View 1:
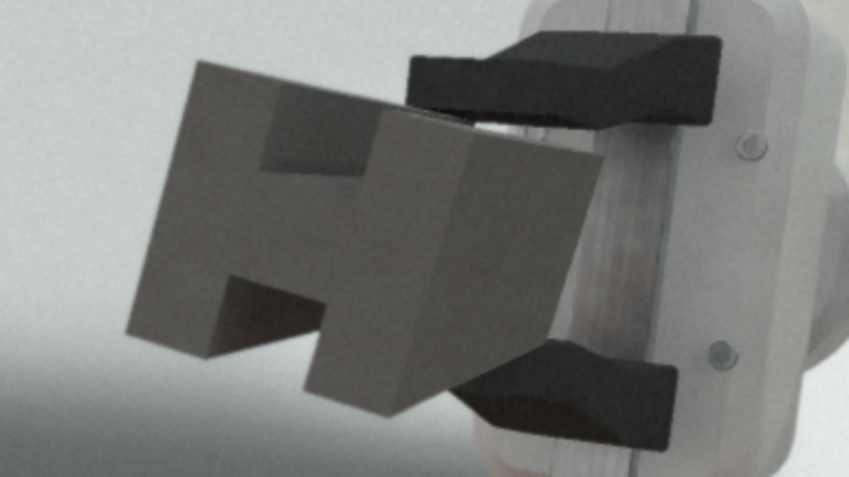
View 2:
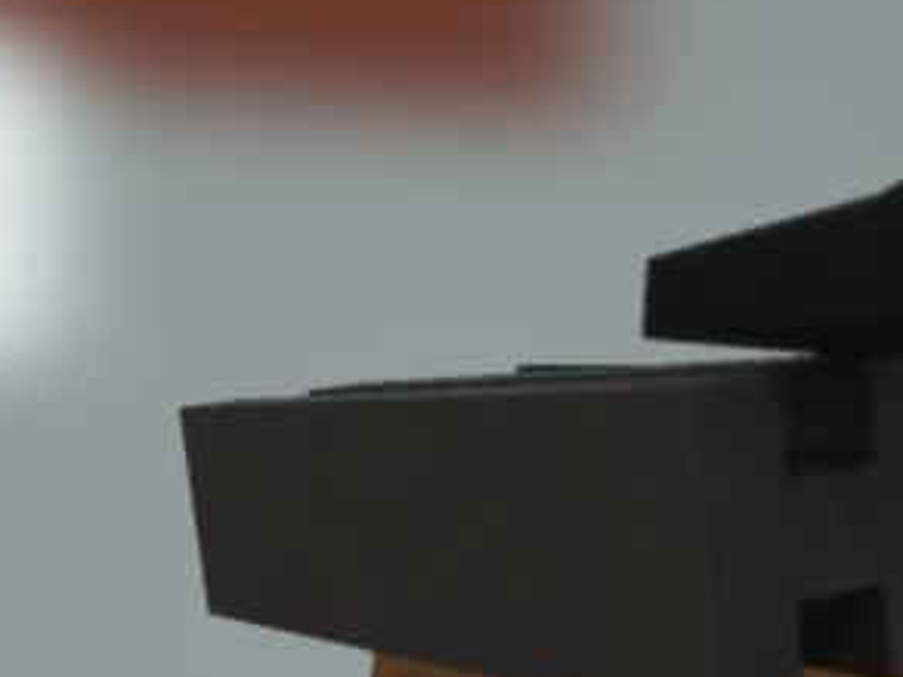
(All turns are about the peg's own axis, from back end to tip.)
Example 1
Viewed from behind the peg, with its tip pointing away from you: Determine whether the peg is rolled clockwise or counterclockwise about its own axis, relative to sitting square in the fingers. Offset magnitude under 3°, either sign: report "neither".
counterclockwise

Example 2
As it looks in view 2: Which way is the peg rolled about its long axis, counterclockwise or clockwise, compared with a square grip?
counterclockwise
